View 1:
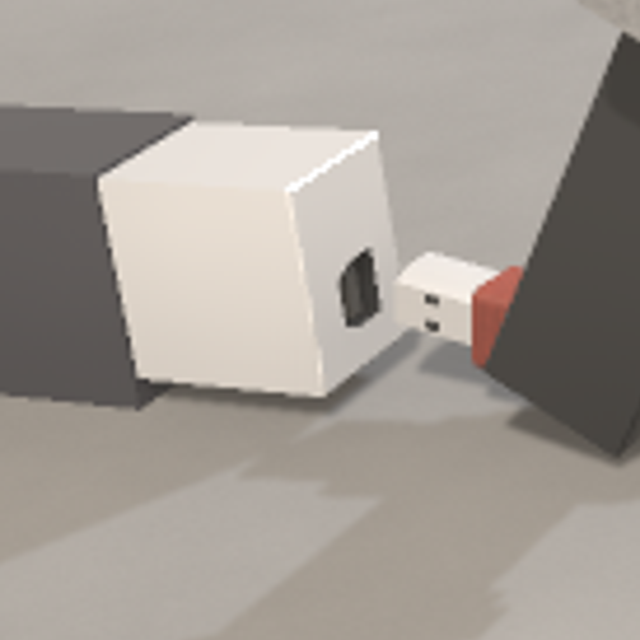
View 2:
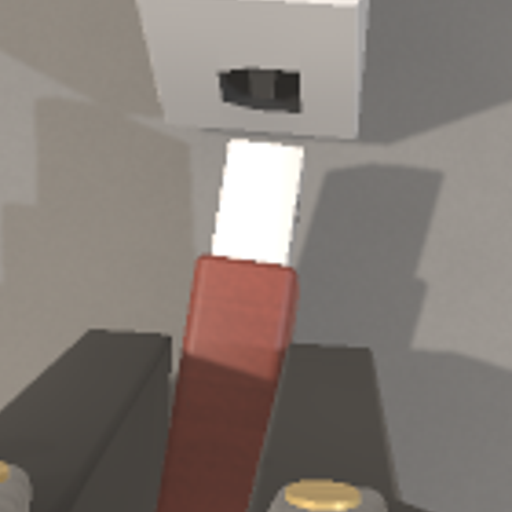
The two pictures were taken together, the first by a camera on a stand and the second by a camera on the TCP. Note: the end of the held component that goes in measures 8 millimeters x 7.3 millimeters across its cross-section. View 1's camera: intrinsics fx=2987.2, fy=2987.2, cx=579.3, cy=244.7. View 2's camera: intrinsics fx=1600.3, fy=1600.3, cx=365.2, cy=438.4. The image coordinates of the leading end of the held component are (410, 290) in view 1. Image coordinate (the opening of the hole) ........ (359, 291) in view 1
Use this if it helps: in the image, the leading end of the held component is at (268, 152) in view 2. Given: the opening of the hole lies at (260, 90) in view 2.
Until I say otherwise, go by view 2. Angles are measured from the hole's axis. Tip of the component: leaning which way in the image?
Right
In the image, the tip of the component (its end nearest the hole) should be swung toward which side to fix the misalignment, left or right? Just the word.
left
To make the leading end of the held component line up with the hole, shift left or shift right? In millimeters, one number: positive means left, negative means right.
1
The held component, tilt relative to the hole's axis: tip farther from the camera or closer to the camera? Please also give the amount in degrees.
10° closer
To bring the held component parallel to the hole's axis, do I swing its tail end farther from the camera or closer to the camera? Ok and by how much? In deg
10° closer
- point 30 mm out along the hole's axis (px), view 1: (569, 308)
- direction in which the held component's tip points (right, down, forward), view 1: [-0.85, -0.24, 0.47]
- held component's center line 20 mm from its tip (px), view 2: (237, 350)
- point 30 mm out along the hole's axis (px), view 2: (229, 375)
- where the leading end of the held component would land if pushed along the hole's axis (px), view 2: (275, 91)
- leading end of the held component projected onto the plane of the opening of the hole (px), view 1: (365, 287)
